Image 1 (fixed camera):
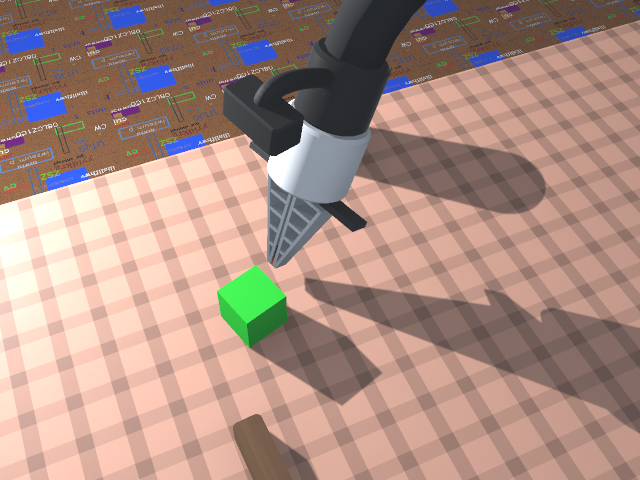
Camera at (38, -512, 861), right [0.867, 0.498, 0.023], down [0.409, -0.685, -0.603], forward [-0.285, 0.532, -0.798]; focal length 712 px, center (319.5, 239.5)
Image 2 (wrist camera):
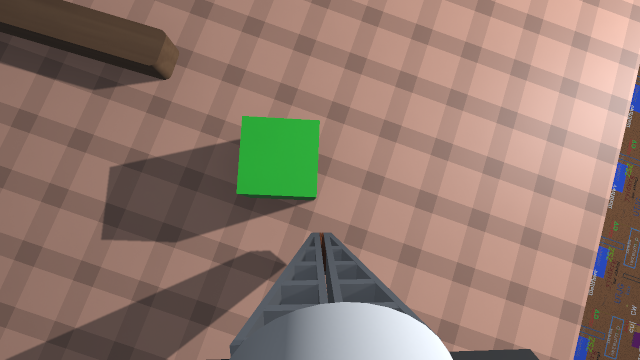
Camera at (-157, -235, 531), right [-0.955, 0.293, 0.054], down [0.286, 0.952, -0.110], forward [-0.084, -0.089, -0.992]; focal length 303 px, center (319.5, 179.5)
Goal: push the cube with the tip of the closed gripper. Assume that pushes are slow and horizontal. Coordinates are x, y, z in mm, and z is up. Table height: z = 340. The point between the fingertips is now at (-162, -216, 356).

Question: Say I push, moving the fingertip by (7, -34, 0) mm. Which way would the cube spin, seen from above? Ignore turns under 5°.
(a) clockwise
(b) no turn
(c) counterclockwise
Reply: b
